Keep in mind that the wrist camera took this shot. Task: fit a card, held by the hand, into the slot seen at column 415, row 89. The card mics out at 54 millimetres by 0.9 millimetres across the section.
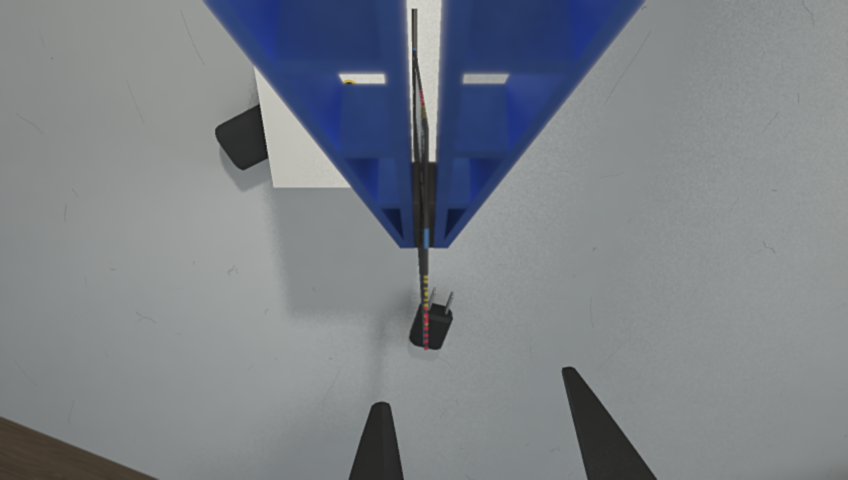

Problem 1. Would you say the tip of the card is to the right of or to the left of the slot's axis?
Right
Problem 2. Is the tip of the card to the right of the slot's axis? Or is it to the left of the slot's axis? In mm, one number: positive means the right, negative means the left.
0.6
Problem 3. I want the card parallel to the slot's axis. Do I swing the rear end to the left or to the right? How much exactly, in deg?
2° left
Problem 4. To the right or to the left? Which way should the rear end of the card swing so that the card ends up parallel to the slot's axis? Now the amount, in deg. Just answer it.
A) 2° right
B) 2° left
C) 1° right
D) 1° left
B
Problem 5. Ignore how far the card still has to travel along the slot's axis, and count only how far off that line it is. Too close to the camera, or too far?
Too far.
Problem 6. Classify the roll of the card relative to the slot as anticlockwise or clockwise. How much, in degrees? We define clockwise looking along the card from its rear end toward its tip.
0°
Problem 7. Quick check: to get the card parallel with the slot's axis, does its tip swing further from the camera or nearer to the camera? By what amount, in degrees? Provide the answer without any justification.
0°
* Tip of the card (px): [414, 127]
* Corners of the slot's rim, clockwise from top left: [411, 9], [417, 9], [418, 159], [413, 159]
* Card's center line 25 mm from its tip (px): [417, 151]
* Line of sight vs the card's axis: 18°
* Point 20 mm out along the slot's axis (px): [414, 104]
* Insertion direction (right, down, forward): [0.00, -0.50, 0.86]
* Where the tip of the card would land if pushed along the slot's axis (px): [415, 115]
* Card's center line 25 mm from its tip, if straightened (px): [413, 151]
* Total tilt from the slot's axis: 2°
